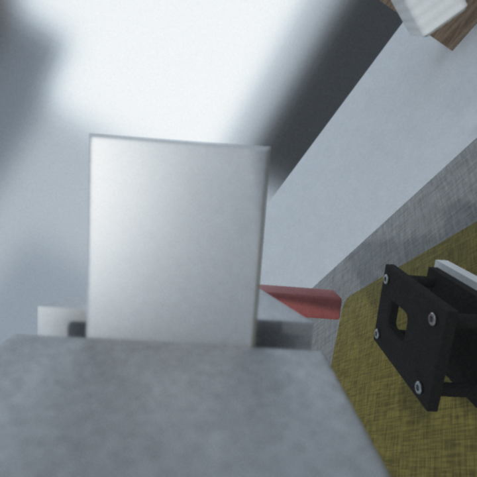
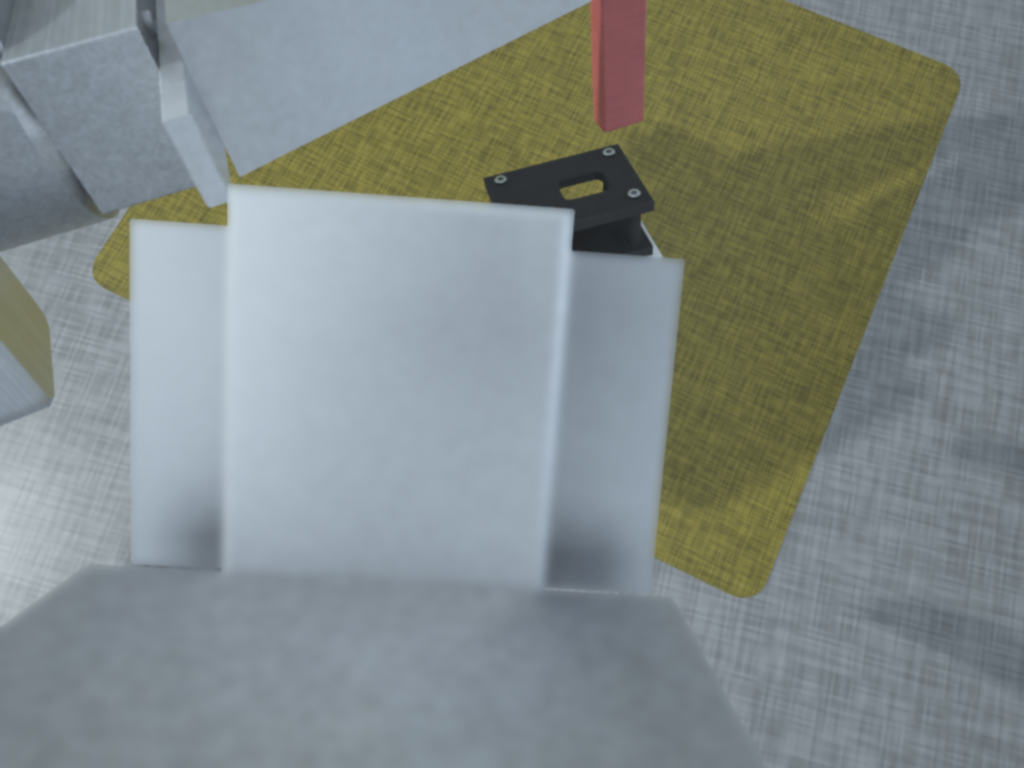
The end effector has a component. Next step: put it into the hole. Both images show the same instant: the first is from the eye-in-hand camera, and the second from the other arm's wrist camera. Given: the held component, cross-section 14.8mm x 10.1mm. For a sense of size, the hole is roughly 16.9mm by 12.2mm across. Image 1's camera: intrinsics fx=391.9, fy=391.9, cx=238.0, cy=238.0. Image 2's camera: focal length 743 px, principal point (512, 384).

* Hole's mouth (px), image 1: (396, 320)
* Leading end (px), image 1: (336, 304)
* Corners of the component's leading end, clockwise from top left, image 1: (333, 290), (341, 299), (339, 319), (331, 309)
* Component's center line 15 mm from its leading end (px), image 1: (303, 301)
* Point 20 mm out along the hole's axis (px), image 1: (349, 318)
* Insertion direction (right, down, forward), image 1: [1.00, 0.07, 0.03]
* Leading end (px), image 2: (618, 120)
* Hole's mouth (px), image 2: (583, 184)
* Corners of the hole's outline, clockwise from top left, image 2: (555, 180), (600, 168), (611, 187), (565, 199)
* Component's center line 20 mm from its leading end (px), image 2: (618, 63)
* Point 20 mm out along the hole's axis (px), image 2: (580, 134)
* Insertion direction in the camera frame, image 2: [0.12, 0.63, 0.77]
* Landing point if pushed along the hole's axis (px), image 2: (619, 175)
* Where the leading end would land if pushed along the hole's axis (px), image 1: (384, 307)
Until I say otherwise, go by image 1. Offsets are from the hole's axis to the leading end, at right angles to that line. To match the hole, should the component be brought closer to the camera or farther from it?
Closer
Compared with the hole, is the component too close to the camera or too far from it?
Too far
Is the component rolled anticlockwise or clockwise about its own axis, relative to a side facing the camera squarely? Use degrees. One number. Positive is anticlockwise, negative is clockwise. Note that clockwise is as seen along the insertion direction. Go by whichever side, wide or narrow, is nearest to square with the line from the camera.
-17
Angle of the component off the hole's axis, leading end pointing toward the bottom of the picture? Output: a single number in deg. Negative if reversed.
1
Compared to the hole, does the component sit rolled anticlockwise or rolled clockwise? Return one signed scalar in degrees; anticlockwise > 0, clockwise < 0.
5
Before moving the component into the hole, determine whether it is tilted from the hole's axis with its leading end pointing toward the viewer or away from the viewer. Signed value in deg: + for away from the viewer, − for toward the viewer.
0
